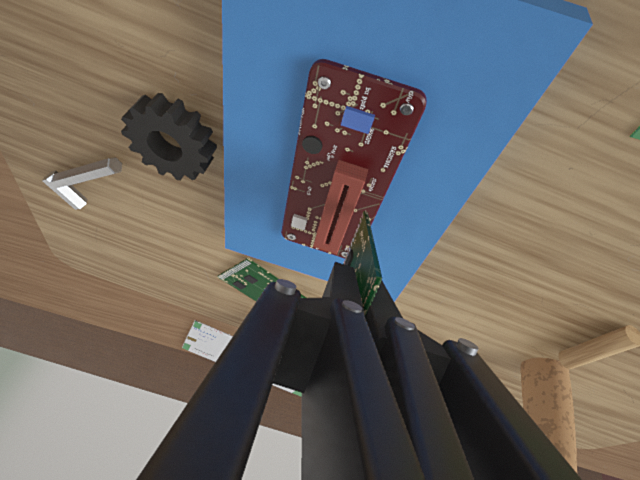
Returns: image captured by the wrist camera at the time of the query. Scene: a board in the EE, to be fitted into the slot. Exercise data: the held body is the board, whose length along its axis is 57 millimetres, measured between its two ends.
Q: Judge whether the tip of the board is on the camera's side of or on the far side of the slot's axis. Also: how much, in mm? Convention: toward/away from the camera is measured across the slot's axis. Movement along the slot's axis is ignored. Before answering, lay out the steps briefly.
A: Tip at [348, 254], slot at [335, 218]
Gap along the axis ≈ 11.5 mm
Pushed straight in, it lands at [354, 232]
Its miss has a component of 8.5 px away from the camera
Scale that way ≈ 1.58 px/mm
Offset = 8.5 / 1.58 = 5.4 mm
Answer: far side, 5.4 mm
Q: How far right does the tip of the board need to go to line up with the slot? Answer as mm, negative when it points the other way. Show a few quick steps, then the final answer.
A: Tip at [348, 254], slot at [335, 218]
Gap along the axis ≈ 11.5 mm
Pushed straight in, it lands at [354, 232]
Its miss has a component of 22.0 px right
Scale that way ≈ 2.45 px/mm
Offset = 22.0 / 2.45 = 9.0 mm
Answer: -9.0
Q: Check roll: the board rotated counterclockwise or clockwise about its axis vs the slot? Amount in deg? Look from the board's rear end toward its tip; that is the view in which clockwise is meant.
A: clockwise, 3°
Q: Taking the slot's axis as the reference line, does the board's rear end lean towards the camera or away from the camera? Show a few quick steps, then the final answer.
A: If it were straight, the board would be seen about 54° from end-on
It's seen about 23° from end-on
Its rear end leans 54 - 23 = 31° towards the camera, so its tip points away from the camera
Answer: towards
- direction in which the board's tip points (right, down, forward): [0.04, -0.35, 0.93]
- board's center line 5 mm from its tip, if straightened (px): [346, 264]
